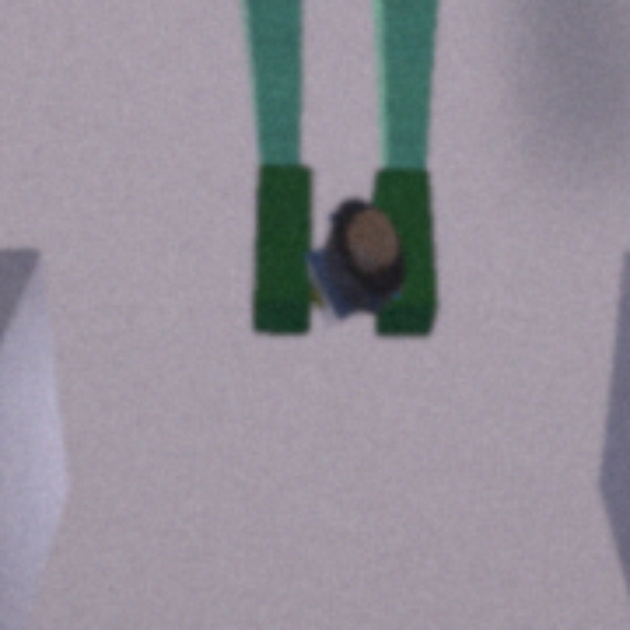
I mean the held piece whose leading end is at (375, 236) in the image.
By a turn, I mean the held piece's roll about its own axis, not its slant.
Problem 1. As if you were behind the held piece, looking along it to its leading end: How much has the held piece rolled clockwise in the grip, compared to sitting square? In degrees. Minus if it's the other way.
+27

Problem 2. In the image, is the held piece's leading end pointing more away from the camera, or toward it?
Toward

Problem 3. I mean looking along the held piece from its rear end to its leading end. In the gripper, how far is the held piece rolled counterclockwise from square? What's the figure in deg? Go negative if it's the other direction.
-27
